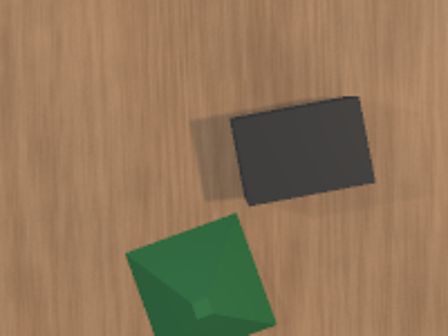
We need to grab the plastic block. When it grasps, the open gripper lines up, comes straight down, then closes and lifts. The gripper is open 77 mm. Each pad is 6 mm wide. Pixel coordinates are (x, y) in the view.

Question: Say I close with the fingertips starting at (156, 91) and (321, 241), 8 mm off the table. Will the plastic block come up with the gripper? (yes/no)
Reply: no
